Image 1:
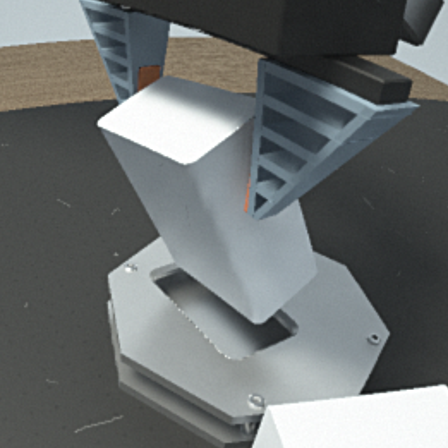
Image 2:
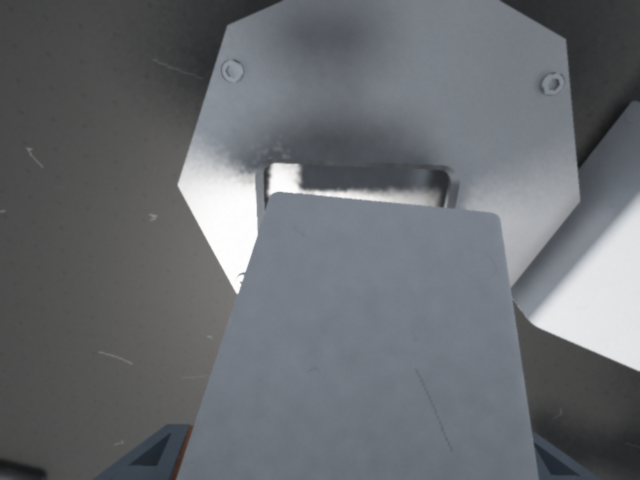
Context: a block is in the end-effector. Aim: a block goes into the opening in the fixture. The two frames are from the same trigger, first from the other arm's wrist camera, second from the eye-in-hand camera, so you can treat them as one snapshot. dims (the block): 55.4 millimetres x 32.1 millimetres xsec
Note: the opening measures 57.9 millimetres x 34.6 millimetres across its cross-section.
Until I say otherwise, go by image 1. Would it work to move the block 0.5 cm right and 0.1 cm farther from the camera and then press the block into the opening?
Not yet. That move goes the wrong way. Tilt the block's rear end 24° right and 14° farther from the camera, pivoting on its leading end. Move the block 0.5 cm left and 0.1 cm farther from the camera. Then push it straight in.
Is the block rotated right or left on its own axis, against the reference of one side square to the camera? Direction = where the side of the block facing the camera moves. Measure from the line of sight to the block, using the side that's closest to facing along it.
right
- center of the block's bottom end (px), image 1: (242, 265)
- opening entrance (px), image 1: (222, 300)
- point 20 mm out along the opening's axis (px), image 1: (229, 261)
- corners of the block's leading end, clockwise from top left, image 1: (172, 261), (228, 216), (321, 270), (258, 327)
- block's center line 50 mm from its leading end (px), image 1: (199, 165)
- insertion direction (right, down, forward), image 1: [-0.05, 0.73, 0.68]
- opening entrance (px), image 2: (354, 221)
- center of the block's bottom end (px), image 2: (376, 241)
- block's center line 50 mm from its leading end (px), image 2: (356, 446)
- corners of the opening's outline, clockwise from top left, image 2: (261, 164), (455, 172), (436, 272), (264, 265)
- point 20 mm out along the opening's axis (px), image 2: (358, 251)
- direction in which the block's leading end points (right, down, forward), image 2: [0.16, -0.79, 0.60]
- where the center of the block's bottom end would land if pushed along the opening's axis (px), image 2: (368, 213)
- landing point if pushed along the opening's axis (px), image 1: (234, 304)
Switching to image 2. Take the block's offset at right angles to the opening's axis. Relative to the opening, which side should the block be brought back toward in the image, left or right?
Left
